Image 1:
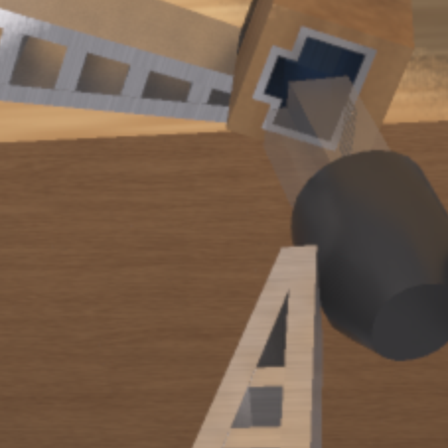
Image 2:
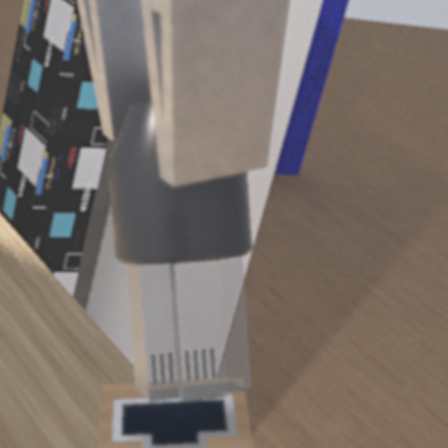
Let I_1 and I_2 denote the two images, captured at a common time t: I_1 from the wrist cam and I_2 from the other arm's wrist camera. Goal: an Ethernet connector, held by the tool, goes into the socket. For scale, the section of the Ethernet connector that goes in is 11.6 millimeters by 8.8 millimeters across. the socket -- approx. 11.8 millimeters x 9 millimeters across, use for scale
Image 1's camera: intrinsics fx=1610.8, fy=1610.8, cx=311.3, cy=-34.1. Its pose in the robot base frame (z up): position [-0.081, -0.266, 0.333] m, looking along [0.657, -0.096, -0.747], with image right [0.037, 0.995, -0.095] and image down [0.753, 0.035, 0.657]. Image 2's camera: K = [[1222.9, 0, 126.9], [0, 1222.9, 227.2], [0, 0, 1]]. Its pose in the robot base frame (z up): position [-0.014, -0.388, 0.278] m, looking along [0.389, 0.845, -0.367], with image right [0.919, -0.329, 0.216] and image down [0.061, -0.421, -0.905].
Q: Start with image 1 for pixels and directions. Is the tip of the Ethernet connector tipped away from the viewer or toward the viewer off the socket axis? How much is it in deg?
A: 5 degrees toward
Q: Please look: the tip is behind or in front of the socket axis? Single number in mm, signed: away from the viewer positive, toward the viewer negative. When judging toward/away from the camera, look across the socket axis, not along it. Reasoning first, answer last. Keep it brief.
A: Image 1: tip at (313, 122), socket at (318, 89)
Image 2: tip at (192, 390), socket at (173, 417)
Let g be the gap along the axis, d the offset away from image 1's camera, and s the offset to the right in image 1
s ≈ -0.4 mm
In image 1 it looks 3.5 mm out along the axis: 0.5 g + 0.87 d = 3.5
In image 2 it looks 2.8 mm out along the axis: 0.85 g + 0.15 d + 0.51 s = 2.8
Solving: g = 3.1 mm, d = 2.2 mm
So: 2.2
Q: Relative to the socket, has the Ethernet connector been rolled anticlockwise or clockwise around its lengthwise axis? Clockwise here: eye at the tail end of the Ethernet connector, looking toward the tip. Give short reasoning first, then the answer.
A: Across its tip, its midline runs from (274, 126) to (351, 117)
Matched to the socket, that would run from (276, 117) to (349, 126)
So it's rolled about 15° anticlockwise
So: anticlockwise
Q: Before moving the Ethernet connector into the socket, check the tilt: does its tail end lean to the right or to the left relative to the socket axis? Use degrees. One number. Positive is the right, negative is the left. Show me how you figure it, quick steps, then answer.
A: Tip at (313, 122)
30 mm back along its center line: (409, 306)
If it were straight, that would be at (304, 291)
The difference has a component of 106.2 px to the right
At about 10.77 px/mm, that's 106.2 / 10.77 = 9.9 mm
Its tail end leans asin(9.9 / 30) = 19° that way, so its tip points to the left
So: 19
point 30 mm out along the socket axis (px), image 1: (311, 251)
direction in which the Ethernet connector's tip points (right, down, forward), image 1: [-0.30, -0.50, 0.81]
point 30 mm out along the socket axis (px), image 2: (160, 168)
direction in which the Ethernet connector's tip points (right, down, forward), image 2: [0.07, 1.00, 0.06]
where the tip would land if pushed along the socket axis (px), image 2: (193, 415)
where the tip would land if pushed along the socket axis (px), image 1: (313, 106)
